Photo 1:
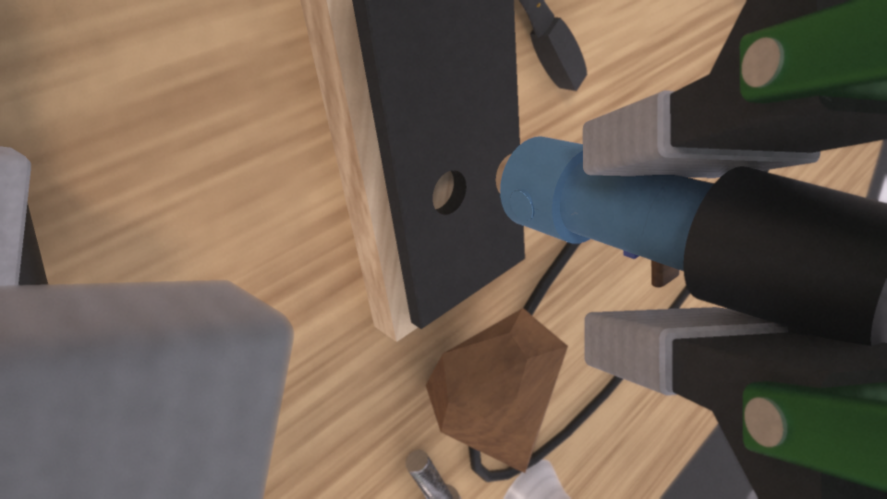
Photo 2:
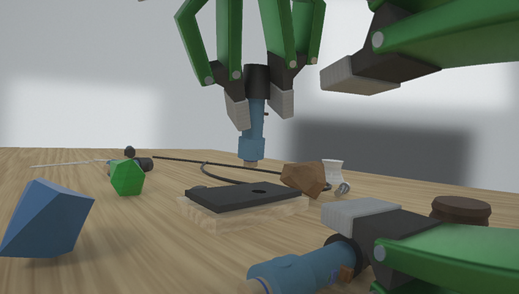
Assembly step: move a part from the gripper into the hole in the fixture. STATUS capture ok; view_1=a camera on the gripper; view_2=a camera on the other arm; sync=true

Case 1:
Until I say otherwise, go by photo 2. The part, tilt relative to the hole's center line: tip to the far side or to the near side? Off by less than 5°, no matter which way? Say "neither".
Far side
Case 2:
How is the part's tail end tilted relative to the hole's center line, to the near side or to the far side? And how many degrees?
Near side, 8°
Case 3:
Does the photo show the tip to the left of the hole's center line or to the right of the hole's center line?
Left
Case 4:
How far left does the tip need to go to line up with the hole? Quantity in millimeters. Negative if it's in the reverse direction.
-7.6
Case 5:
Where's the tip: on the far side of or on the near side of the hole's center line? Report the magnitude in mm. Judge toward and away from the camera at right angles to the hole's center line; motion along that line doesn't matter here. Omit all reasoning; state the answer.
Near side, 5.0 mm
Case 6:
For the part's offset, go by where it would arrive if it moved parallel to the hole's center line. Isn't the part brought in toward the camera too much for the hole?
Yes
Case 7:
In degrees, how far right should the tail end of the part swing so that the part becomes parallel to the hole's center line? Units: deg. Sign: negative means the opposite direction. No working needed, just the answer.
0
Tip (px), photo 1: (513, 175)
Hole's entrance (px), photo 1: (450, 192)
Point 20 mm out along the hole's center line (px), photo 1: (513, 217)
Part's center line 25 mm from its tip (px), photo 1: (610, 202)
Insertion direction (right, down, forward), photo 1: [-0.66, -0.33, 0.67]
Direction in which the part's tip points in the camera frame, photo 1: [-0.58, -0.28, 0.77]
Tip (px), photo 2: (250, 165)
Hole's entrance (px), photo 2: (259, 191)
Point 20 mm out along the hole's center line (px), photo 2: (261, 164)
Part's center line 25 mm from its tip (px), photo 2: (252, 129)
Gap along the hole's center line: 18.9 mm
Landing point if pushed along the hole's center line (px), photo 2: (248, 192)
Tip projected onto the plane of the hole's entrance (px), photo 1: (451, 155)
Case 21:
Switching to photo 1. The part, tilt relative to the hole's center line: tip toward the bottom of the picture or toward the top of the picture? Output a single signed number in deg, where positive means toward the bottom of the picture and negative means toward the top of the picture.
1
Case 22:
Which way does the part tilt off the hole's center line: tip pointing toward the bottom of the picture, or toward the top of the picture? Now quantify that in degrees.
Down, 1°
